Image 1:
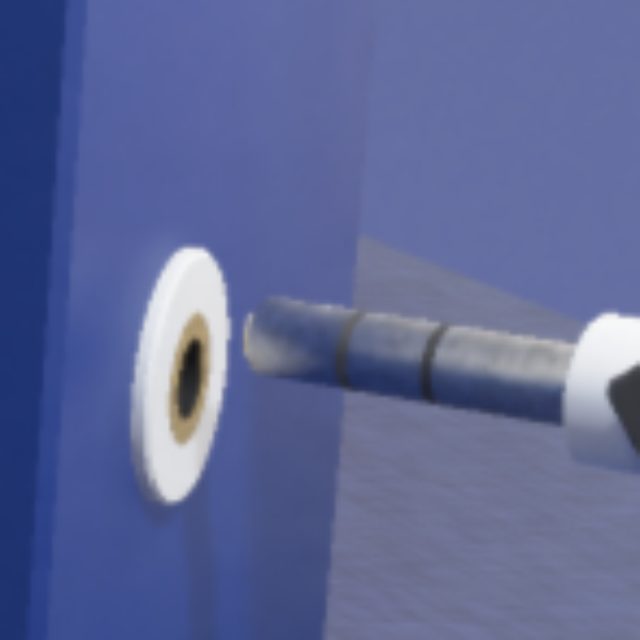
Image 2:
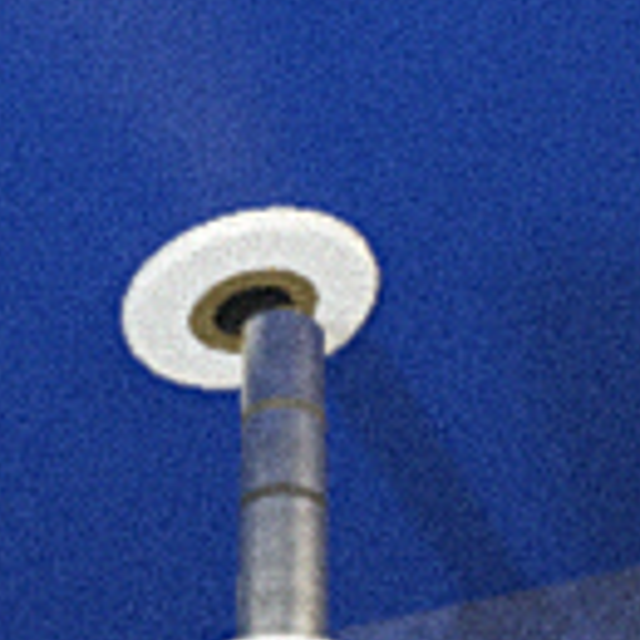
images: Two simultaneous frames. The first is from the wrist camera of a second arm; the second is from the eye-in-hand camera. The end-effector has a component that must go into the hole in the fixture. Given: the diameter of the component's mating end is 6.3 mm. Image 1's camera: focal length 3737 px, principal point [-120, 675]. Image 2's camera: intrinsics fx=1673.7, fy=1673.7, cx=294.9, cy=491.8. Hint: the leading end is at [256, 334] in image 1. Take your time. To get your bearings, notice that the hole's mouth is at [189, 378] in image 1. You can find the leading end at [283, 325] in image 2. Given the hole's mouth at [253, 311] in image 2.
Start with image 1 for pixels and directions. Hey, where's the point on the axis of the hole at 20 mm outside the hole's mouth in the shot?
[429, 410]
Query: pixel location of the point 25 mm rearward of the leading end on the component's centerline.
[537, 380]
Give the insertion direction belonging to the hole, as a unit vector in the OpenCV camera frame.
[-0.92, -0.15, 0.35]
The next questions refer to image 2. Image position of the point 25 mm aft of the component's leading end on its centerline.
[282, 611]
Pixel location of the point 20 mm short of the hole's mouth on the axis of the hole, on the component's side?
[312, 518]
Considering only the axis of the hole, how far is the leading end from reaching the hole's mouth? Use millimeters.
5 mm
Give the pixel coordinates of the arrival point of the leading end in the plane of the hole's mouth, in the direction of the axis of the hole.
[269, 276]
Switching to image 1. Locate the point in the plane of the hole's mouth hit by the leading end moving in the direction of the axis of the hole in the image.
[198, 327]
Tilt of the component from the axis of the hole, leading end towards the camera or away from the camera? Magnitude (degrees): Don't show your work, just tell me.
away, 13 degrees
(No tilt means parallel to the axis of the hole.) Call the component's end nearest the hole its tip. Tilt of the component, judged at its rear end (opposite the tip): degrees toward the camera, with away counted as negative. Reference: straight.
13°
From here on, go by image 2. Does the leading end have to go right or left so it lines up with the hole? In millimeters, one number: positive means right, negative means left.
-2
